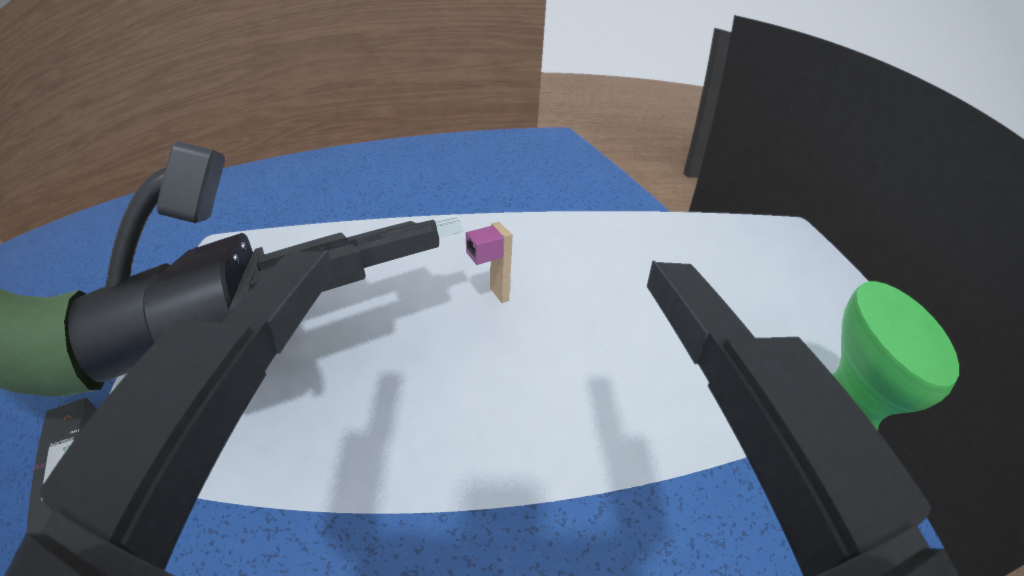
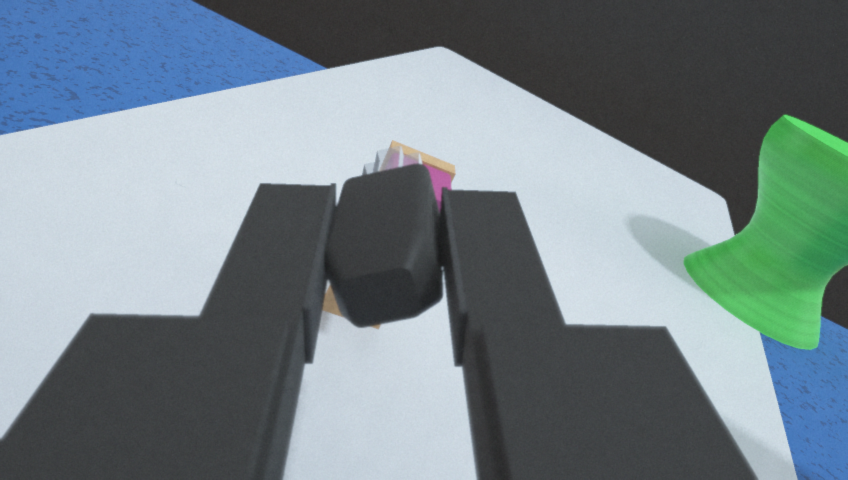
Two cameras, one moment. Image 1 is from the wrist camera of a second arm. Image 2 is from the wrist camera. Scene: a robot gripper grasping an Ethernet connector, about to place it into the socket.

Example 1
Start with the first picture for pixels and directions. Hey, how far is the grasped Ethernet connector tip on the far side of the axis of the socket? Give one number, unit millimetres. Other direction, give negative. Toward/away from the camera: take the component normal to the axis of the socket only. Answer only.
-0.2

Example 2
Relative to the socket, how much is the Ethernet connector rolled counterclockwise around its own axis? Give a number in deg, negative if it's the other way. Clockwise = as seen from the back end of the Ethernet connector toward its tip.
+37
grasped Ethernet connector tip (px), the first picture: (458, 226)
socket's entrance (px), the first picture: (471, 248)
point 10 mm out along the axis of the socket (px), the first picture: (455, 253)
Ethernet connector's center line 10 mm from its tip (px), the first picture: (442, 230)
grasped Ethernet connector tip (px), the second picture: (395, 172)
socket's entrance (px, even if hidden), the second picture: (409, 222)
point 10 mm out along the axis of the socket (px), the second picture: (408, 244)
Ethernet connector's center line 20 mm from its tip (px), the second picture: (390, 213)
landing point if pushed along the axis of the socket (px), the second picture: (396, 164)
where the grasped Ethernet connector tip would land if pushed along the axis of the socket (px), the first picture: (465, 225)

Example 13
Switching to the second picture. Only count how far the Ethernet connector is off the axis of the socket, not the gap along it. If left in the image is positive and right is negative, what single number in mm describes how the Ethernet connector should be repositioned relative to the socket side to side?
-3.6 mm
